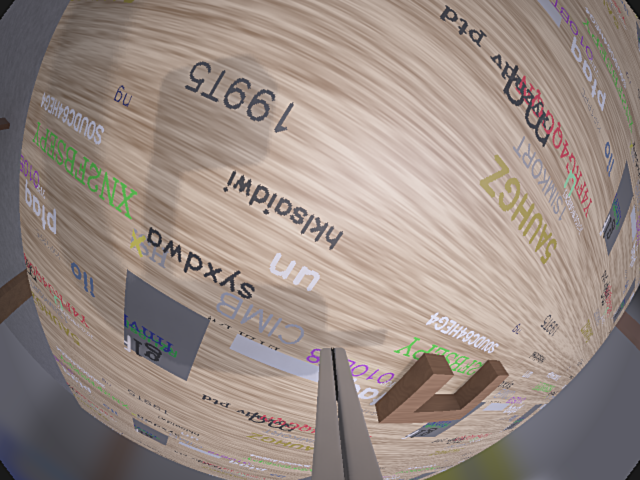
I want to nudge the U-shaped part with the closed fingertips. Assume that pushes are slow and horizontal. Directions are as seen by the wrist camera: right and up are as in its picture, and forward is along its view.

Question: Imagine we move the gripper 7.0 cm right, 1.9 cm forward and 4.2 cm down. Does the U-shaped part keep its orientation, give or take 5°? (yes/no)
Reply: no
